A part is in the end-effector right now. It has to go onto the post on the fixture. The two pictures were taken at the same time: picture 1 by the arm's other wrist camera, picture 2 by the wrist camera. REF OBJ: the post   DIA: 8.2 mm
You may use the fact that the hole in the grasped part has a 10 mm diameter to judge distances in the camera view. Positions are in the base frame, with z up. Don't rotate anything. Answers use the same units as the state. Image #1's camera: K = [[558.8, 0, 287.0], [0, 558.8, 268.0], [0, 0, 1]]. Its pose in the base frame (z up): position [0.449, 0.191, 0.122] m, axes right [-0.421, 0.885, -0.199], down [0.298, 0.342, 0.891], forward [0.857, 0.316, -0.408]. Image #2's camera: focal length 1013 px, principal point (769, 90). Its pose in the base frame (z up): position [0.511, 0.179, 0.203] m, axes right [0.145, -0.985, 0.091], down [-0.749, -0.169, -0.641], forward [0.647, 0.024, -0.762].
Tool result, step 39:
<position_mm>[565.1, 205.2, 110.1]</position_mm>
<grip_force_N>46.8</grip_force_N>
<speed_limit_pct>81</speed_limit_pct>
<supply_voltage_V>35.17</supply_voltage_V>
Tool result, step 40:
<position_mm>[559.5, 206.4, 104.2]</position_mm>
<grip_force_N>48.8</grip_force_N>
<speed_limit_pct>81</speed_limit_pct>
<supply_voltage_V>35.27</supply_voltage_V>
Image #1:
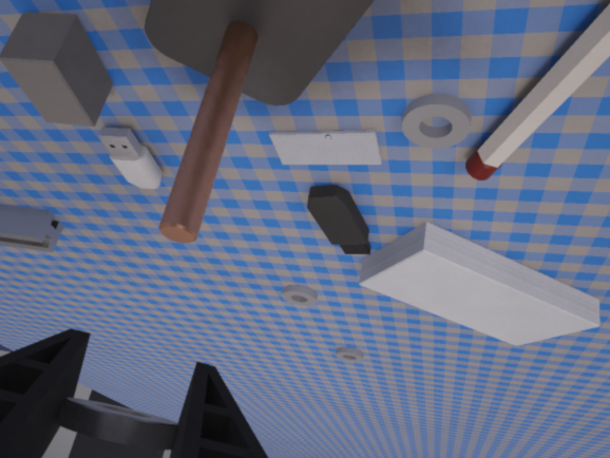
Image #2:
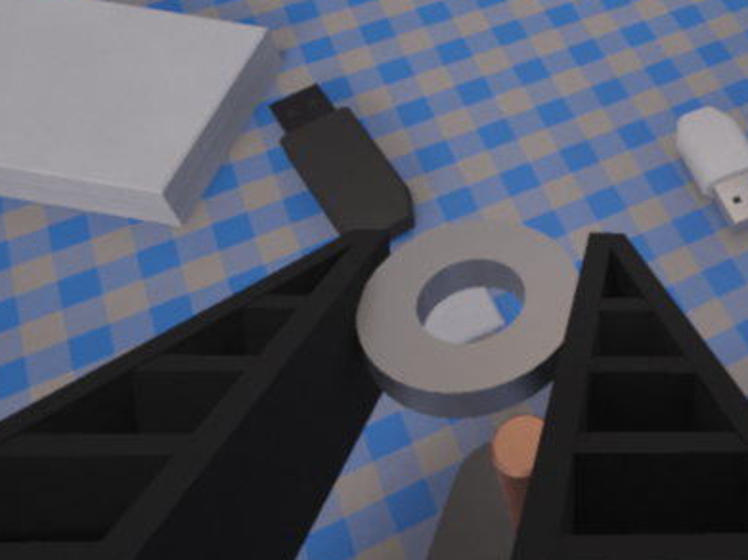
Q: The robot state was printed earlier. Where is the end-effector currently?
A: [559.5, 206.4, 104.2]
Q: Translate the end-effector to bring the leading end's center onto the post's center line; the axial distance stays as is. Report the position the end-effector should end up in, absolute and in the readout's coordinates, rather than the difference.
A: [562.3, 206.2, 104.2]
